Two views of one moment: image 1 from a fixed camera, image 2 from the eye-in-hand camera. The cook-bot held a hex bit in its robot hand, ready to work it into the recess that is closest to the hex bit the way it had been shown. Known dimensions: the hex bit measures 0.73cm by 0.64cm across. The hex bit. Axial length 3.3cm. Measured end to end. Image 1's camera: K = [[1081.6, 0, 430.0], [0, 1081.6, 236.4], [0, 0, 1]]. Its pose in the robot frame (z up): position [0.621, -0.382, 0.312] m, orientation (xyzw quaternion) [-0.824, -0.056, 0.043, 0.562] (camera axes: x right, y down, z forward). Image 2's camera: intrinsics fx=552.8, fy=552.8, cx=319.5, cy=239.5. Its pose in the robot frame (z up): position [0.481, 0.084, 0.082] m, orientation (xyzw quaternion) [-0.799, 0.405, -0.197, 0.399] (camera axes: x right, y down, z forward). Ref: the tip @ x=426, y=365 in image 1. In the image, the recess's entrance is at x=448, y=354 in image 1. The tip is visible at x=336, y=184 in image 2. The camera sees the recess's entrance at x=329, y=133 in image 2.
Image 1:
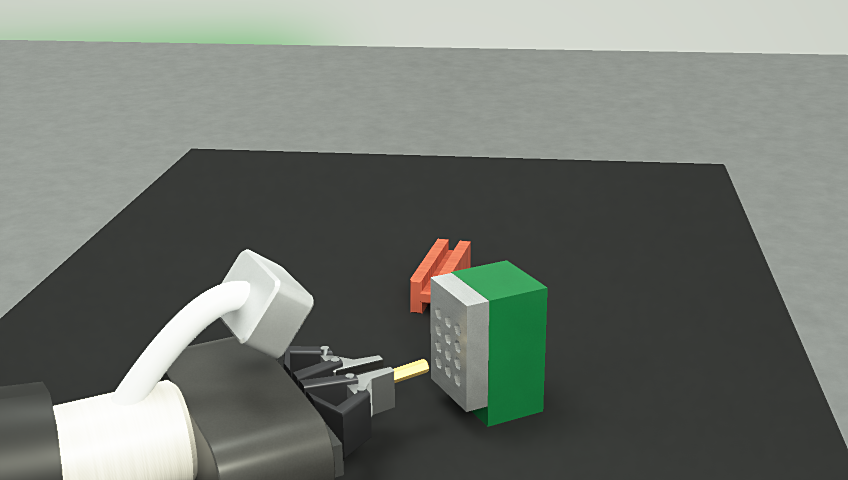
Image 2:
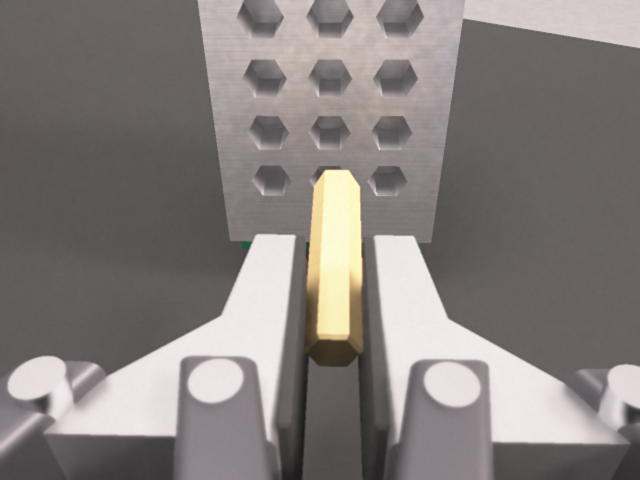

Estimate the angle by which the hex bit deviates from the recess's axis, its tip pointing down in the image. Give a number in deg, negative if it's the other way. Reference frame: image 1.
-4
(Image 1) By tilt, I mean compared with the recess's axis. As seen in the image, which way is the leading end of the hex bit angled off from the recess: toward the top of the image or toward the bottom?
top
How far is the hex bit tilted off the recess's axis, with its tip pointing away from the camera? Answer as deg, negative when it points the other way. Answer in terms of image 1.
-3
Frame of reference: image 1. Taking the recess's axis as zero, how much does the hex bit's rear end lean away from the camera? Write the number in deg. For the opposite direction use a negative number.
3
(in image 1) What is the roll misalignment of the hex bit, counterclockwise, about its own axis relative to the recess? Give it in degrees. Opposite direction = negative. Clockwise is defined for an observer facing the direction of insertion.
0
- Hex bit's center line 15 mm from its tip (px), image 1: x=401, y=373
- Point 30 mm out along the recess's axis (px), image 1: x=398, y=366
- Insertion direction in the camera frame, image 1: [0.89, -0.17, 0.42]
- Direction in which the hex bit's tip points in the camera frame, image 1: [0.89, -0.25, 0.37]
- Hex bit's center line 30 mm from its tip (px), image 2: x=333, y=331
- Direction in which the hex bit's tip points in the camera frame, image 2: [0.04, -0.68, 0.74]
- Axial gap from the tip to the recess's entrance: 14 mm
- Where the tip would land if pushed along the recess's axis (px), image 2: x=336, y=145
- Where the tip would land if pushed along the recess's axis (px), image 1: x=449, y=359
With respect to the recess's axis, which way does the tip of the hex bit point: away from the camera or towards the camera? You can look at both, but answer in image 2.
Towards
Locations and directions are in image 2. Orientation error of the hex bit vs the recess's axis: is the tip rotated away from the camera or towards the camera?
Towards
